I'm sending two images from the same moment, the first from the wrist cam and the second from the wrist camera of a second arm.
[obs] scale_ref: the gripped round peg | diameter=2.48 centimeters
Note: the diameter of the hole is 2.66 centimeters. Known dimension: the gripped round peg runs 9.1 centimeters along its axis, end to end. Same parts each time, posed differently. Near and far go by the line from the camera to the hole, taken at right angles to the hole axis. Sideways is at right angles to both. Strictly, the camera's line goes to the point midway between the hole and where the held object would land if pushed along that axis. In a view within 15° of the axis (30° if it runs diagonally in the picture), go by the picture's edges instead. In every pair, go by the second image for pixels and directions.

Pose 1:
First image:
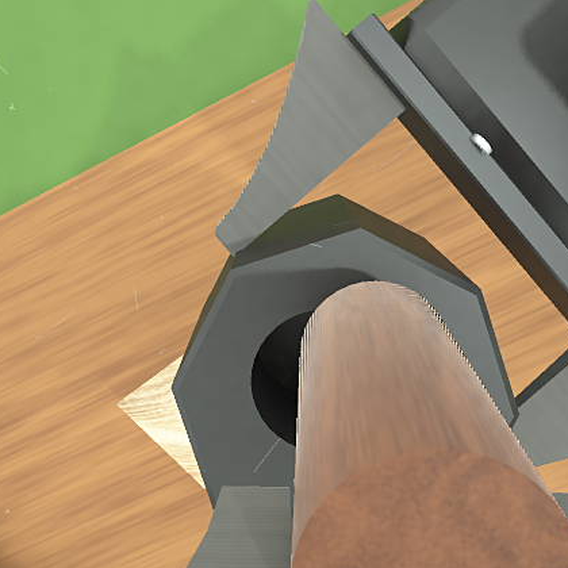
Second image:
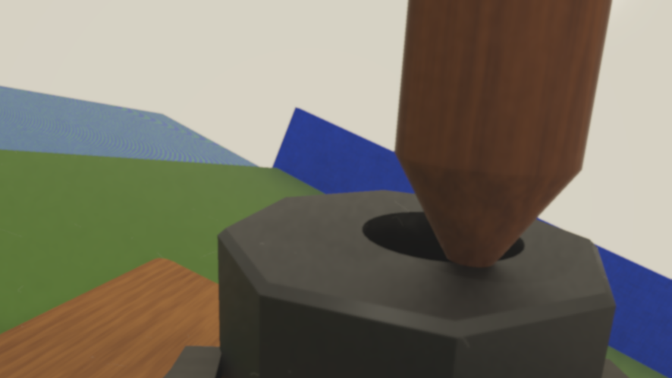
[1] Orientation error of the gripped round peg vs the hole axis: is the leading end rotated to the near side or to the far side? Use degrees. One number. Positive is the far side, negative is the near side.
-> -2
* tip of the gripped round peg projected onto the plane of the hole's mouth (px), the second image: (470, 260)

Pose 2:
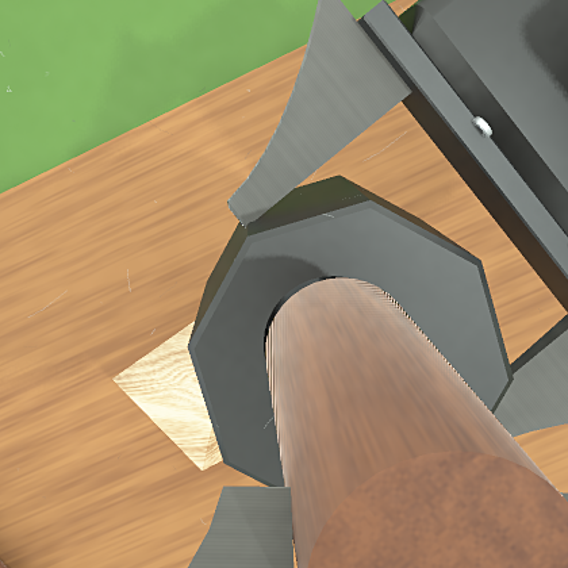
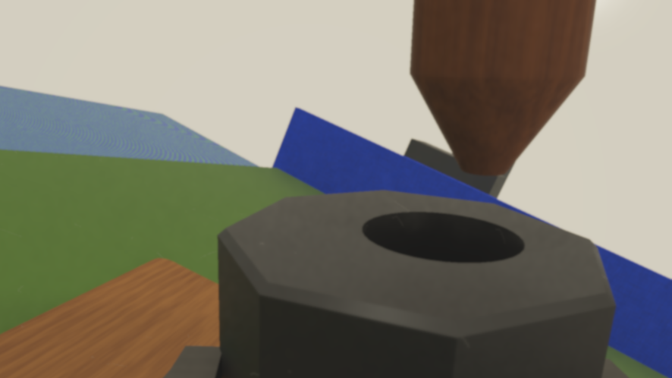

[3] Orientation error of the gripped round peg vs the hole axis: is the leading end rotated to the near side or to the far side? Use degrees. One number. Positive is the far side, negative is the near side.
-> 2
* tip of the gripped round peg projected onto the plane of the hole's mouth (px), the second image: (475, 239)

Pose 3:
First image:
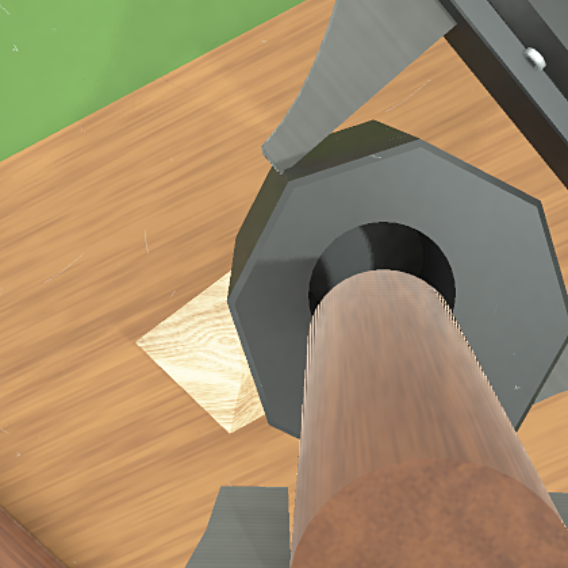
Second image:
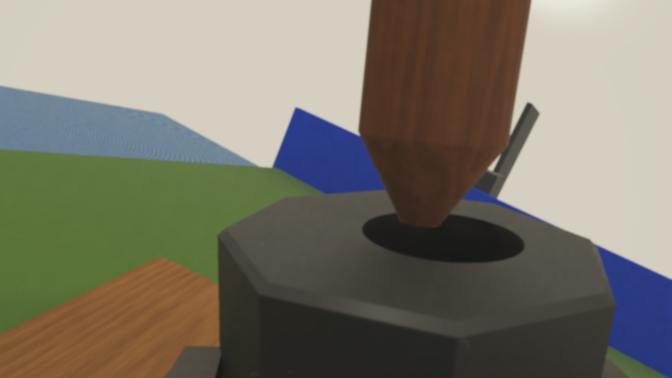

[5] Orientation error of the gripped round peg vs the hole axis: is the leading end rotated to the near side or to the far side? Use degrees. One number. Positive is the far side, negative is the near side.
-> -4
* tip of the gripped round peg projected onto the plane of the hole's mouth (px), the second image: (419, 226)

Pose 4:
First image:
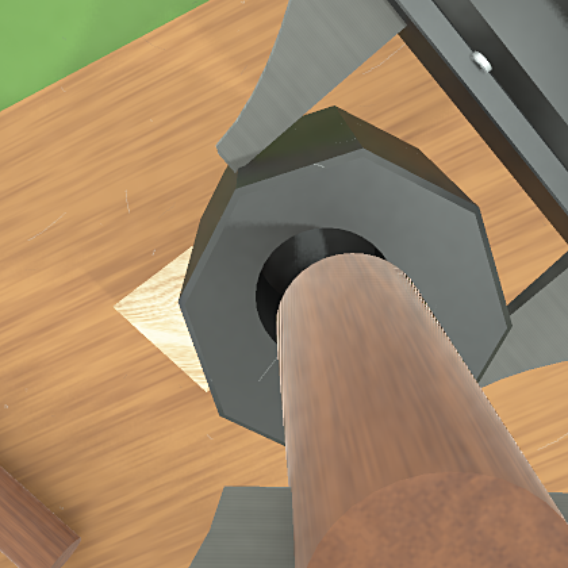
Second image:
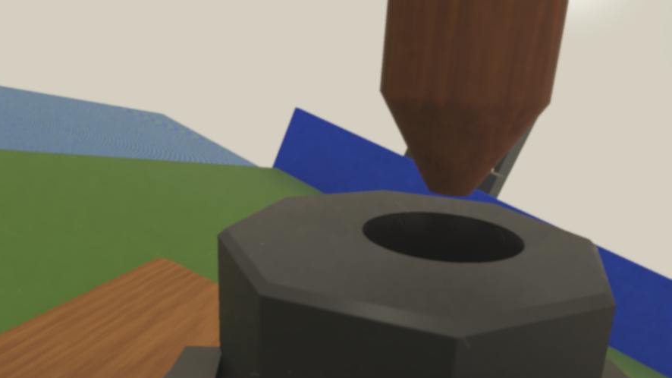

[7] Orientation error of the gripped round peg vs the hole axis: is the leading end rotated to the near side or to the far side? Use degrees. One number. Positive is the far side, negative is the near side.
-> 1
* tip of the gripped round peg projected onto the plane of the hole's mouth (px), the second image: (444, 239)

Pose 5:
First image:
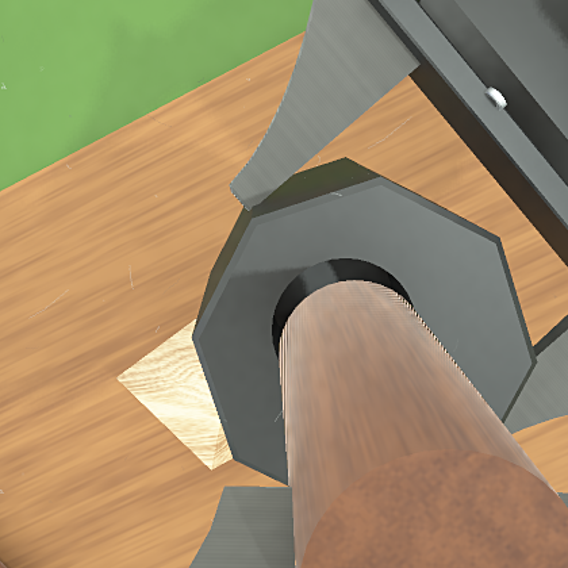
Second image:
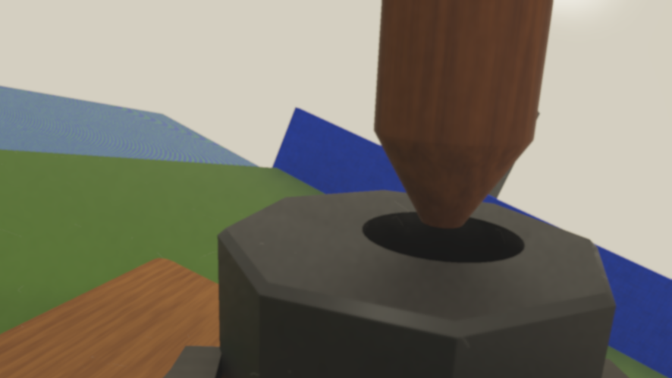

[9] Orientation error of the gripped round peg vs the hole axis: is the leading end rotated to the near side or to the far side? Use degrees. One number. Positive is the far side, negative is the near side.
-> 0
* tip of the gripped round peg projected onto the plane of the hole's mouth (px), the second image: (440, 233)

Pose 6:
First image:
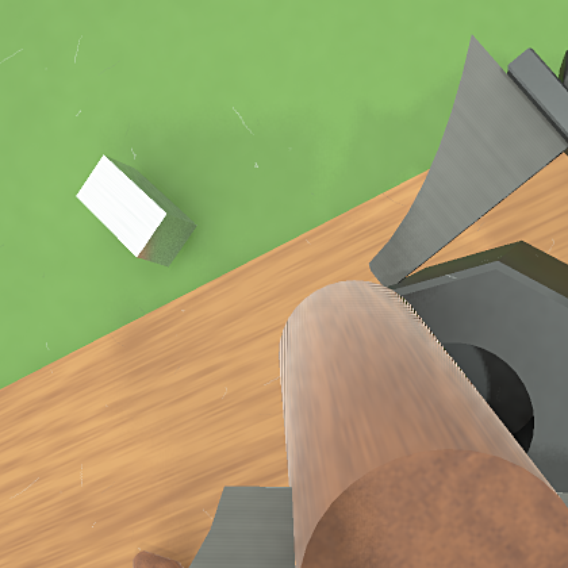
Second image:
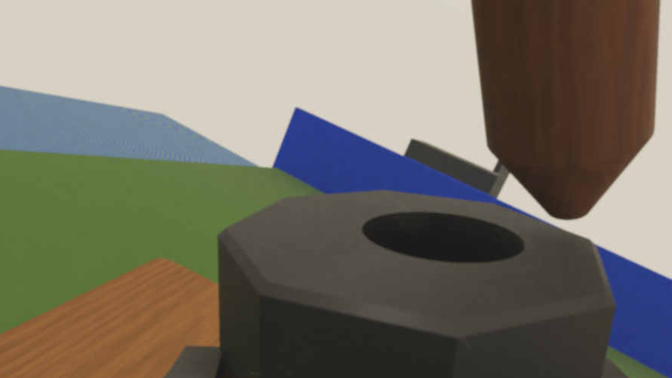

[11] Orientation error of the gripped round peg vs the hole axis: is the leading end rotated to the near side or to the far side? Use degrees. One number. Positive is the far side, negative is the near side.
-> 17
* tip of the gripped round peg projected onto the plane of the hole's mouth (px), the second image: (564, 227)
